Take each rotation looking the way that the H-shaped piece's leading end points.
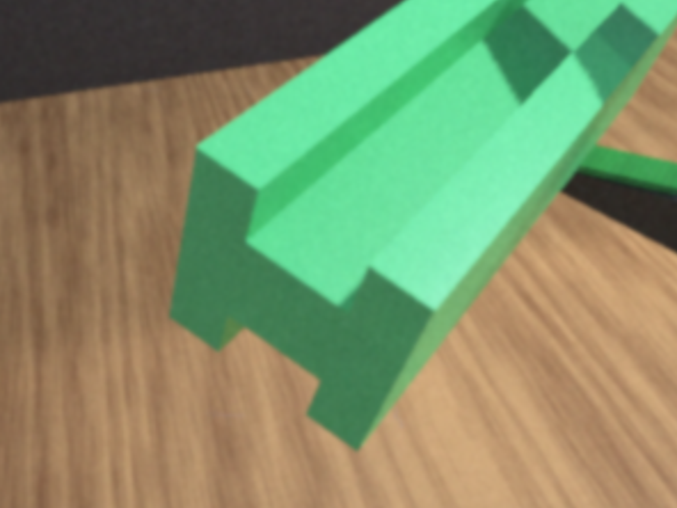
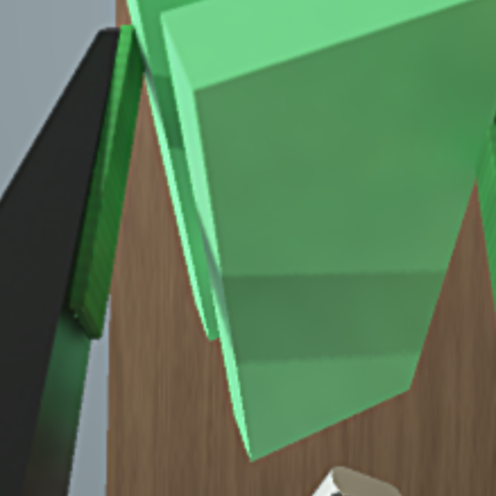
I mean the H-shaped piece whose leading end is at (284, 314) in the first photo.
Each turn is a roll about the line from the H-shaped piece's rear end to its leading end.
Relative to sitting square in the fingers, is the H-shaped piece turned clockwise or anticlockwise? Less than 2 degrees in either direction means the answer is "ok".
anticlockwise

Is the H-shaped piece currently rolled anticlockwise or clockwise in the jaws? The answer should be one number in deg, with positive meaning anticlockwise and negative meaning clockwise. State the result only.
23
